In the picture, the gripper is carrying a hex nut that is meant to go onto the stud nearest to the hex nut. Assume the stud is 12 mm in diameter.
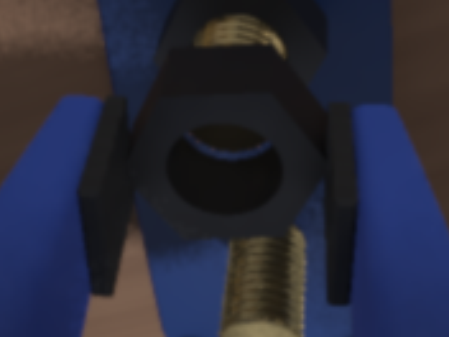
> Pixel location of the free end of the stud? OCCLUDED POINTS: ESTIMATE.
[230, 114]

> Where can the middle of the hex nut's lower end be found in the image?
[230, 116]

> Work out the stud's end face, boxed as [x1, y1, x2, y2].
[180, 71, 280, 154]

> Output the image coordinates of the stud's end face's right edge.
[279, 121]

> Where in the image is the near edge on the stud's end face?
[236, 72]

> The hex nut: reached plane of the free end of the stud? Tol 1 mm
yes

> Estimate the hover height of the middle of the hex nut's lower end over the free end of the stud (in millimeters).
0.5 mm

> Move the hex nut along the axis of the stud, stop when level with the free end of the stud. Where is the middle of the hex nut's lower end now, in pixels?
[230, 113]

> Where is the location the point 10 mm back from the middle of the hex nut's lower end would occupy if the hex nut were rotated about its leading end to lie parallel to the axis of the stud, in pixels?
[221, 169]

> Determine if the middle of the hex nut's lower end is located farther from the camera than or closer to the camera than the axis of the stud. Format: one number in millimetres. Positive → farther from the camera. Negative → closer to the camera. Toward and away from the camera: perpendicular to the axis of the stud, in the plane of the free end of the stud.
0.0
